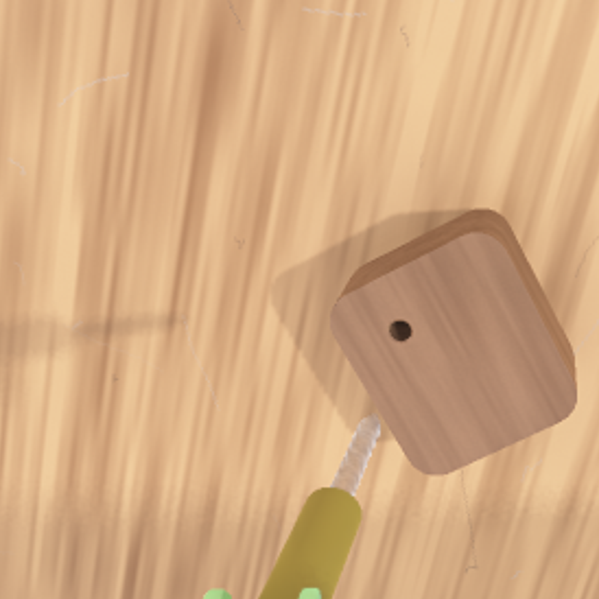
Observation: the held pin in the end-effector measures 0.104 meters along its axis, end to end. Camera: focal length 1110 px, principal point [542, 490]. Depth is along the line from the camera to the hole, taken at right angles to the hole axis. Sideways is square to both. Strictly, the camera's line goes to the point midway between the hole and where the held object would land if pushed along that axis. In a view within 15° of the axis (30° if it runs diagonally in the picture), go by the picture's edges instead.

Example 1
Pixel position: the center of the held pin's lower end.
[375, 414]

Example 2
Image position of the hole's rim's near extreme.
[404, 321]

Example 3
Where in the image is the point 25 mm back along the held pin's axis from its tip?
[351, 469]

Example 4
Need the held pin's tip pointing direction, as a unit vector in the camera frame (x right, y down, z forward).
[0.04, -0.47, 0.88]

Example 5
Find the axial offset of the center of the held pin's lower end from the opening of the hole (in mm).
56

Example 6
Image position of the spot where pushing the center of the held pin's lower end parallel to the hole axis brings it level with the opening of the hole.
[405, 331]

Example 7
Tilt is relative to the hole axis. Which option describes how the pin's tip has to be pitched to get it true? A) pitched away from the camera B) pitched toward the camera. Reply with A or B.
A

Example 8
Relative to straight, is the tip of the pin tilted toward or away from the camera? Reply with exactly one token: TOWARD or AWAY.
TOWARD

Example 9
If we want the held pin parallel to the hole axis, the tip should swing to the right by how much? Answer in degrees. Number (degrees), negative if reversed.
-1.4
